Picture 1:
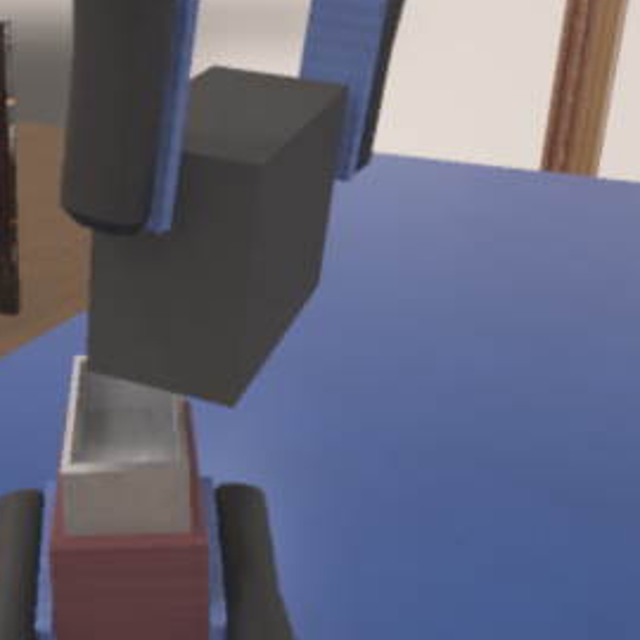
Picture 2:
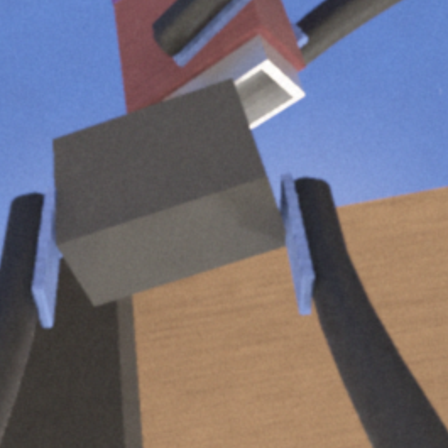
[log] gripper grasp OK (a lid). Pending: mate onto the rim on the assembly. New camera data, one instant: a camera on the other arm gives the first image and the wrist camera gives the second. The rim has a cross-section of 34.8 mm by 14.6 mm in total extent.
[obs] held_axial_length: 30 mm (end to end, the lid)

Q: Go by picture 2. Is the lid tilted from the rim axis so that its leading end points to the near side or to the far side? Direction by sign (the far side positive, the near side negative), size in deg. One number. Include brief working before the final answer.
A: If it were straight, the lid would be seen about 49° from end-on
It's seen about 41° from end-on
Its rear end leans 49 - 41 = 8° to the near side, so its leading end points to the far side
=> 8
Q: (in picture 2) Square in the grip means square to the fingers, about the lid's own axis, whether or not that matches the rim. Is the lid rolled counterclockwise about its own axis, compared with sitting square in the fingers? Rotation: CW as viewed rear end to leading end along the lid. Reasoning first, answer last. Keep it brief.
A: Across its leading end, its midline runs from (69, 169) to (243, 110)
Square in the fingers, that would run from (63, 152) to (246, 128)
So it's rolled about 14° counterclockwise
=> Yes
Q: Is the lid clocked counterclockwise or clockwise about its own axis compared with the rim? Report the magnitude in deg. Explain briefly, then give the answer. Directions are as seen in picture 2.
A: Across its leading end, its midline runs from (69, 169) to (243, 110)
Matched to the rim, that would run from (89, 190) to (227, 85)
So it's rolled about 23° clockwise
=> Clockwise, 23°
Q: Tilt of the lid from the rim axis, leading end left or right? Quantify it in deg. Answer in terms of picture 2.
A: Left, 2°
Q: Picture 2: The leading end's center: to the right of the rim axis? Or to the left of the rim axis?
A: Left
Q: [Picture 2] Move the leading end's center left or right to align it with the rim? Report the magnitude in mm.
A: Right, 15.0 mm
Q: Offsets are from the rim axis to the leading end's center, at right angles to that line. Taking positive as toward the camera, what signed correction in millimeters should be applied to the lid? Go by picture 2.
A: -4.8 mm
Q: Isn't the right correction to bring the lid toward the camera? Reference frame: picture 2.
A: No
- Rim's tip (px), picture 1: (125, 405)
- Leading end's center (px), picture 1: (212, 325)
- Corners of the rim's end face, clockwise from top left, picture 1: (75, 355), (177, 351), (189, 469), (60, 473)
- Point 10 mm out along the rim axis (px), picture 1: (122, 332)
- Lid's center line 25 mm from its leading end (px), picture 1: (230, 144)
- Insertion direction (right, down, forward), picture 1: [0.05, 0.92, 0.38]
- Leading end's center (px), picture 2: (155, 140)
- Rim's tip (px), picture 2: (222, 119)
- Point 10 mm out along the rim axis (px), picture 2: (230, 153)
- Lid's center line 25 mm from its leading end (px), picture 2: (172, 226)
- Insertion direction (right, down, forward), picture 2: [-0.10, -0.70, 0.71]
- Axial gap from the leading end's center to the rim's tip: 6.5 mm
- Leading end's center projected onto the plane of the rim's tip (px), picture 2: (152, 118)
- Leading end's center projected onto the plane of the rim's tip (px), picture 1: (212, 370)
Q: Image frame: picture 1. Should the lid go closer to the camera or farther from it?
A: Closer
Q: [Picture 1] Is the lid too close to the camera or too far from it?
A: Too far
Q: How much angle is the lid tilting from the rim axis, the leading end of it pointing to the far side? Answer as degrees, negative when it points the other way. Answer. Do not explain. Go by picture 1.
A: 6
